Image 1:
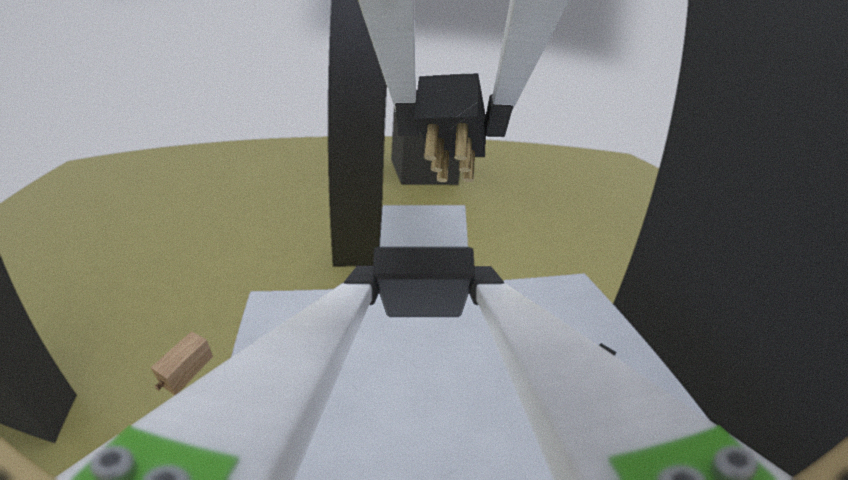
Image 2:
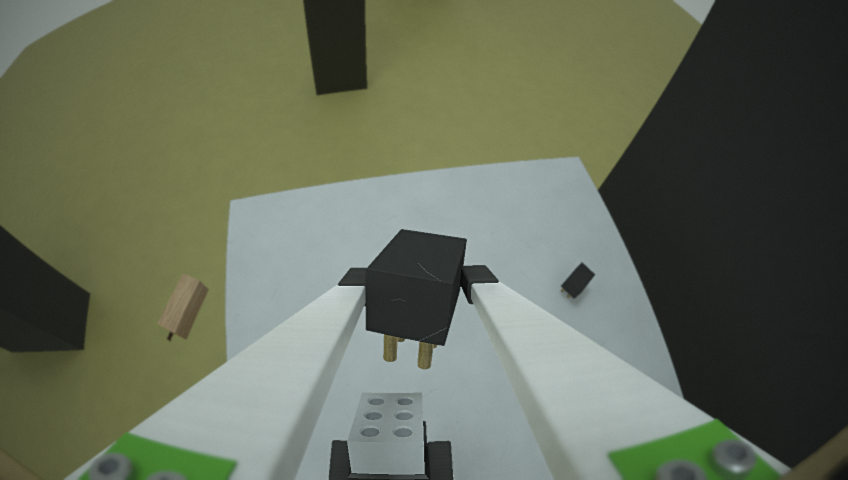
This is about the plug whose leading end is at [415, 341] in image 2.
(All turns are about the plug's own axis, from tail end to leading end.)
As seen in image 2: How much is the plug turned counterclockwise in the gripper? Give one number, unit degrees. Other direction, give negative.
-14
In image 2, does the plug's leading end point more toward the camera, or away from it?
away
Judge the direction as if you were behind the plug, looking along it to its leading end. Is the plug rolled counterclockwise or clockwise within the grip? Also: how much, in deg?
clockwise, 14°
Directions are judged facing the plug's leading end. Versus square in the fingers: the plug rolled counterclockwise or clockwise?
counterclockwise
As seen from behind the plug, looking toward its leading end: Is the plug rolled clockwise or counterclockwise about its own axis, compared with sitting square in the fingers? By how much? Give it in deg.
clockwise, 14°
